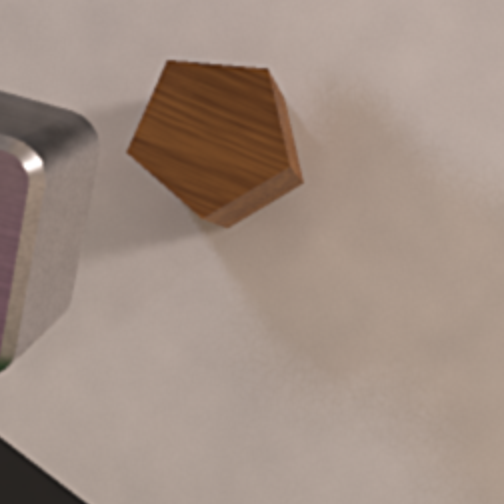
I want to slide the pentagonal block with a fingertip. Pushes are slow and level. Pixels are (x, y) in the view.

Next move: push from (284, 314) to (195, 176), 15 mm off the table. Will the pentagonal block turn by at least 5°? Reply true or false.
true
